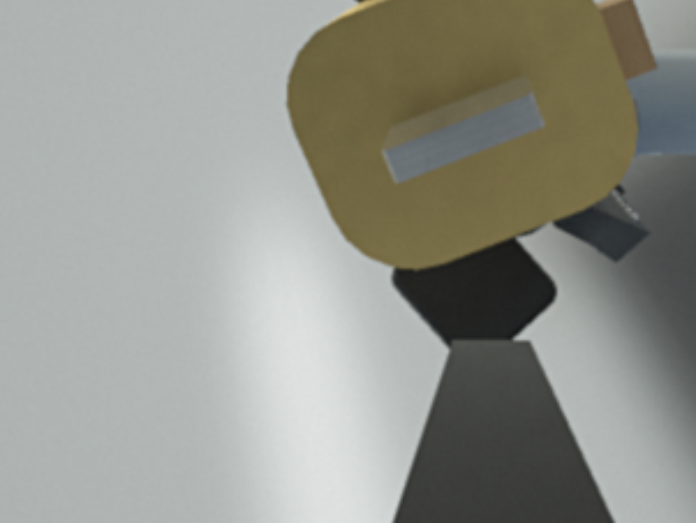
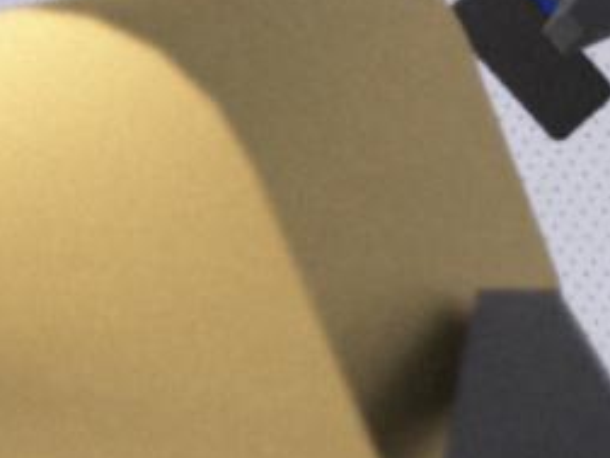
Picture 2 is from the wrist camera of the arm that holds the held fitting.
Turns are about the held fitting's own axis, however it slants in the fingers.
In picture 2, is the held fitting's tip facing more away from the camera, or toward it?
away

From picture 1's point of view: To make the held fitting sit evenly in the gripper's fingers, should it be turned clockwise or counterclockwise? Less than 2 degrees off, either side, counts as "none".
counterclockwise

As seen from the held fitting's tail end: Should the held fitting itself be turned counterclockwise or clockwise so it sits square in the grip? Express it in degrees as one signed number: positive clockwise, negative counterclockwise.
21

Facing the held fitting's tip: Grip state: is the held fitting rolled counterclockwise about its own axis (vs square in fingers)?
no

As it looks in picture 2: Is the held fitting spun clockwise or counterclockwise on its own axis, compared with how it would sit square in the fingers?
counterclockwise
